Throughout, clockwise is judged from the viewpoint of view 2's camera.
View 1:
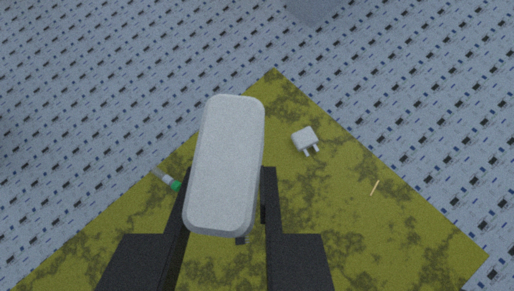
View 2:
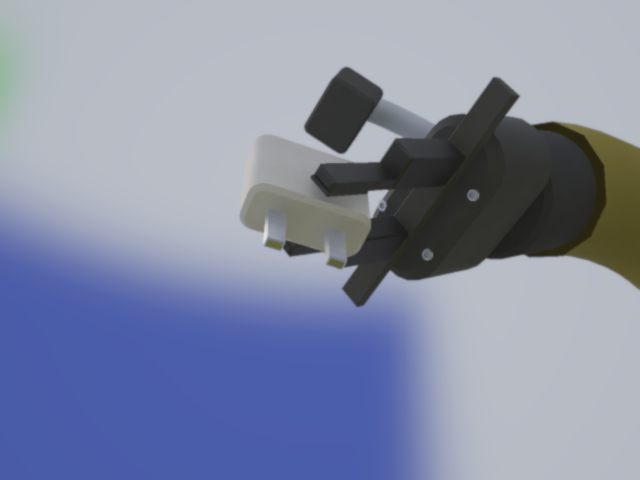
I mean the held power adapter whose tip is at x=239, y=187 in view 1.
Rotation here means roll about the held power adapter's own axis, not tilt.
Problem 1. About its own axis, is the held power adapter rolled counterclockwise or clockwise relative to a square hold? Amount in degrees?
7 degrees counterclockwise
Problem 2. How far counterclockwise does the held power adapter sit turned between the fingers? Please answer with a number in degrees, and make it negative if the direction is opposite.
7
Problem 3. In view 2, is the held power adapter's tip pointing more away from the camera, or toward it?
Toward
